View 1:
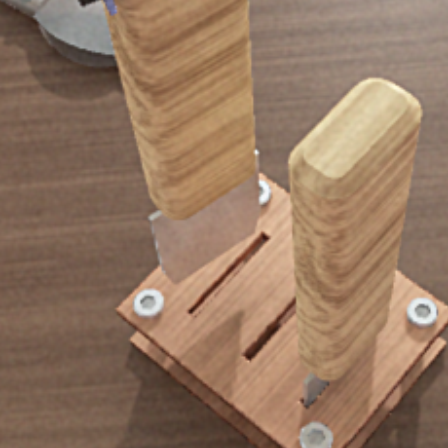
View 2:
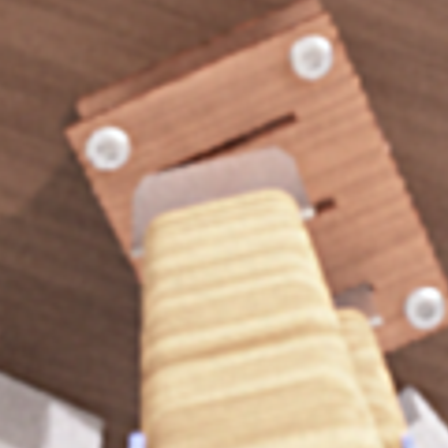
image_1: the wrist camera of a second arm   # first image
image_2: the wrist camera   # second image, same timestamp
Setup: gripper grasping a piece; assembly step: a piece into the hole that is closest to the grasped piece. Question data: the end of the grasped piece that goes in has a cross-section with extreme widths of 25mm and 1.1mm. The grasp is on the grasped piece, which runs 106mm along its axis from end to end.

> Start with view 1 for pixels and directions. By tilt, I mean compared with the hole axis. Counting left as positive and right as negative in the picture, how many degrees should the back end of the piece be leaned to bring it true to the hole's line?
2°
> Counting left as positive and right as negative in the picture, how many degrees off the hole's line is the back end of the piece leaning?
-2°
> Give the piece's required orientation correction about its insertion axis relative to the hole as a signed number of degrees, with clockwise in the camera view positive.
-12°
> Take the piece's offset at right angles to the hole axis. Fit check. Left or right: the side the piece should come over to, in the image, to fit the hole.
Right
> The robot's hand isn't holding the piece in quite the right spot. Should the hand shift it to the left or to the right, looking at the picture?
It should shift it to the right.
